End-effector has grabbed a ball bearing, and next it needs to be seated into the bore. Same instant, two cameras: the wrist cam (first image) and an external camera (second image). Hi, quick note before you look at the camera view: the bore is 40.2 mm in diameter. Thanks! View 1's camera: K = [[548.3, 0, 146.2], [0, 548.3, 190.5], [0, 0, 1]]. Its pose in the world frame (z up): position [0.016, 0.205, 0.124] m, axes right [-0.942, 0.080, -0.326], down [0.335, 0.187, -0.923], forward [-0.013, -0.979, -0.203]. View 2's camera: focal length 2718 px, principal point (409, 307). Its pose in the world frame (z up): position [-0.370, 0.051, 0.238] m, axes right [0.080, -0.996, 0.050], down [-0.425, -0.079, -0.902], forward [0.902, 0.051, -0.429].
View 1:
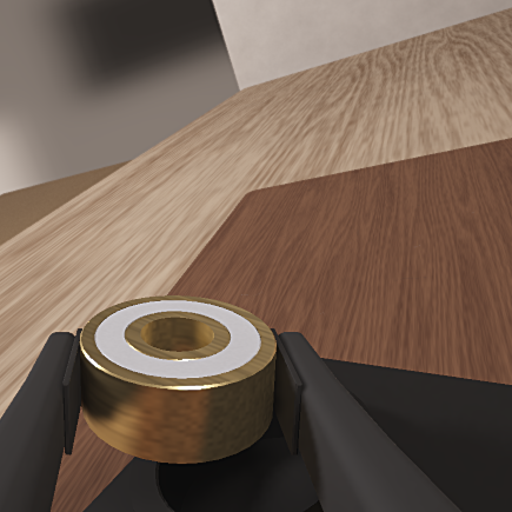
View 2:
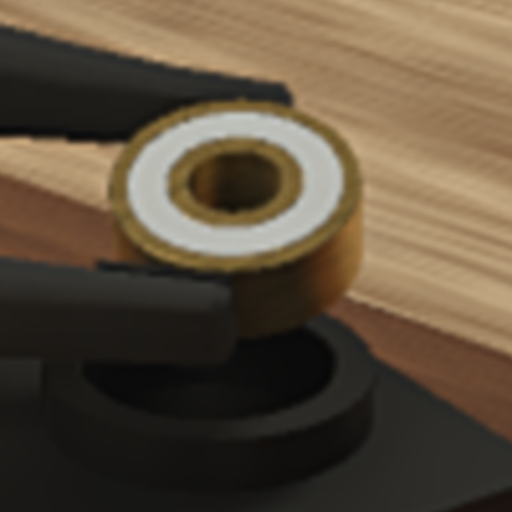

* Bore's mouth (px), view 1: (247, 447)
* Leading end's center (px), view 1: (176, 397)
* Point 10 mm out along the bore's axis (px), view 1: (233, 407)
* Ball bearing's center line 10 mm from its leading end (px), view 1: (176, 354)
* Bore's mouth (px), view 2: (209, 359)
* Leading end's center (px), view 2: (239, 250)
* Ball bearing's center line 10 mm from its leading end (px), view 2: (236, 203)
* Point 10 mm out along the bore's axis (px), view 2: (210, 303)
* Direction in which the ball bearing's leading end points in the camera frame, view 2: [0.00, 0.72, 0.70]
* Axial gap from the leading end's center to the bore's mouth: 14.6 mm
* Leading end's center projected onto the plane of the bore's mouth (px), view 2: (237, 332)
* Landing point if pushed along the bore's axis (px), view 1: (197, 455)

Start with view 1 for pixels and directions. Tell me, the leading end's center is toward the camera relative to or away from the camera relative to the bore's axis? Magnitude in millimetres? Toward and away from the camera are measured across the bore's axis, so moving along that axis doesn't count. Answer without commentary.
Away, 3.3 mm

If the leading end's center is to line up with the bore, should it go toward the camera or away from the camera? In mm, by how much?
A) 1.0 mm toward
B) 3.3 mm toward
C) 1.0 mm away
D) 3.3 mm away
B

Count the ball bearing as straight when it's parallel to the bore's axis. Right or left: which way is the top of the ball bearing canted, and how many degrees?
Right, 19 degrees

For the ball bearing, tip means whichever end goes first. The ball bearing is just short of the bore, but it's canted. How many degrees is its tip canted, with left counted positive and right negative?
+19°

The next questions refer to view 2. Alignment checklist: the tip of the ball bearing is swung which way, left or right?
right

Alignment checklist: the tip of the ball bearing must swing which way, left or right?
left
